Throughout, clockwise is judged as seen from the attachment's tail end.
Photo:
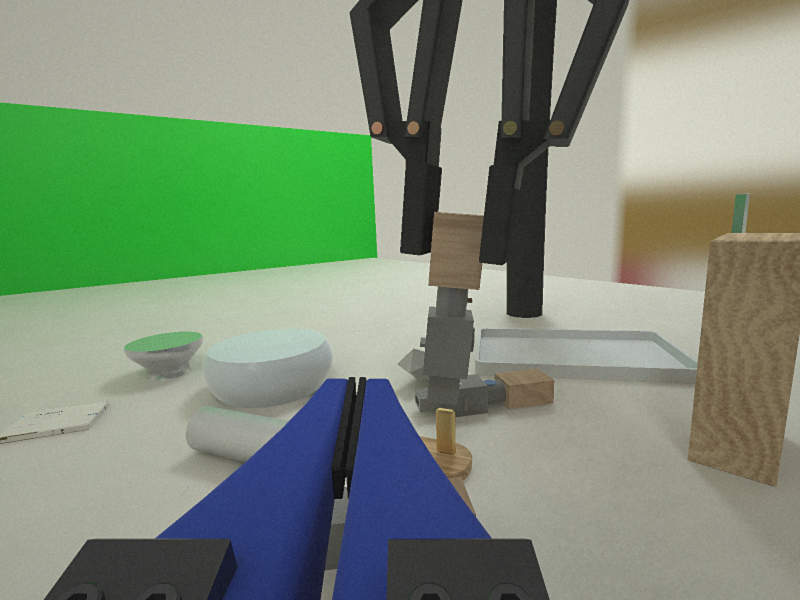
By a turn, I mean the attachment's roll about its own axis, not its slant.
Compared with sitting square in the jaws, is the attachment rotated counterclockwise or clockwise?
Counterclockwise
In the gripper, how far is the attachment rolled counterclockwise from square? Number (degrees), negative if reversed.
17
